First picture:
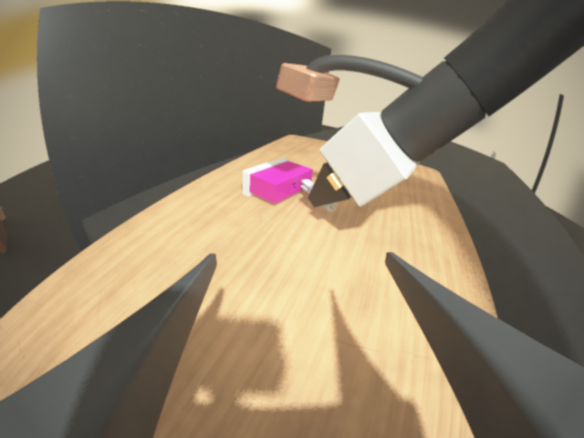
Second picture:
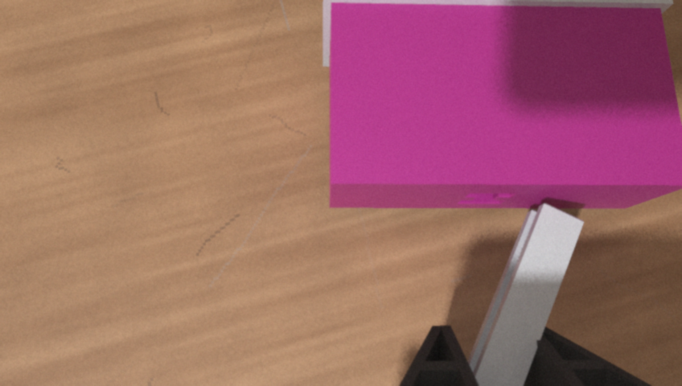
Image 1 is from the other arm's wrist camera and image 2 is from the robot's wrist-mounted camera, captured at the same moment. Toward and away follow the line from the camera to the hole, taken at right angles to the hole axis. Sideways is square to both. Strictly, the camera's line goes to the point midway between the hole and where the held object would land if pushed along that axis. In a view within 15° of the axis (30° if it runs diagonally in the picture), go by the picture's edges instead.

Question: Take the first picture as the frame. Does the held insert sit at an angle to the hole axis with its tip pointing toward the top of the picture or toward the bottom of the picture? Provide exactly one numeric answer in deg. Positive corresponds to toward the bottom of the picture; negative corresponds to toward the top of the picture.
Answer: -12

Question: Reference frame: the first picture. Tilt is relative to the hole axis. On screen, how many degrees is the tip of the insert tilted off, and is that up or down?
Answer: 12°, up

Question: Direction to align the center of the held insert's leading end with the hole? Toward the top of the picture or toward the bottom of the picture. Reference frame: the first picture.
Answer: Down

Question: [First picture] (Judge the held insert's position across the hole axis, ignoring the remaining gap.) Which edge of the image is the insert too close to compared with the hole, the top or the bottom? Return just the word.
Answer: top

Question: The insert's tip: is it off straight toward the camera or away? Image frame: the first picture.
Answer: Away, by 24°.

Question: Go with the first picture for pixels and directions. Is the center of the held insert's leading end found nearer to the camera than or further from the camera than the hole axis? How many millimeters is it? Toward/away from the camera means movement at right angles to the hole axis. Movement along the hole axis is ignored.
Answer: Further, 13 mm

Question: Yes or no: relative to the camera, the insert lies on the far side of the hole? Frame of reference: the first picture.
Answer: Yes

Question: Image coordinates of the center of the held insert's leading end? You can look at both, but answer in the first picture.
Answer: (304, 183)

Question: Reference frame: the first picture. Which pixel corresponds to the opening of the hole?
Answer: (294, 186)

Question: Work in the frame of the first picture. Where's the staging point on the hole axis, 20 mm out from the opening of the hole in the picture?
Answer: (308, 191)

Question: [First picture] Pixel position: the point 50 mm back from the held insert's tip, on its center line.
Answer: (326, 201)

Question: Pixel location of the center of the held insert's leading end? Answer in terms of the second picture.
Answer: (555, 215)

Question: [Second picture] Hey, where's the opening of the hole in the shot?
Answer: (485, 198)

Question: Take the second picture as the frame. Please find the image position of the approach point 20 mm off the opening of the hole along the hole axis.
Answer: (492, 287)

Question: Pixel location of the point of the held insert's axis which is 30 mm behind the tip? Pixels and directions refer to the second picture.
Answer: (506, 339)

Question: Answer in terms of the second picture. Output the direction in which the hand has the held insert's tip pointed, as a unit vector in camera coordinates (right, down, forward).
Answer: [0.44, -0.87, 0.23]

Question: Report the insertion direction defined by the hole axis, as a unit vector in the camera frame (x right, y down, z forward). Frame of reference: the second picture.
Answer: [0.00, -0.97, 0.24]

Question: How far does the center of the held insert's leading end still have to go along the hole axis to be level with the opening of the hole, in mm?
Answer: 4 mm

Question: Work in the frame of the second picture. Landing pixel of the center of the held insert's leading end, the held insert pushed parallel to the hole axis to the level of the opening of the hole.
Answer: (553, 197)

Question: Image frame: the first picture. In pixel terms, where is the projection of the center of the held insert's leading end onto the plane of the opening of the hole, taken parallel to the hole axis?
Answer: (302, 182)

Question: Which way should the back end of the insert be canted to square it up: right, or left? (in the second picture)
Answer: It should be canted right.

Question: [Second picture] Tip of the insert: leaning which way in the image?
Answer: Right
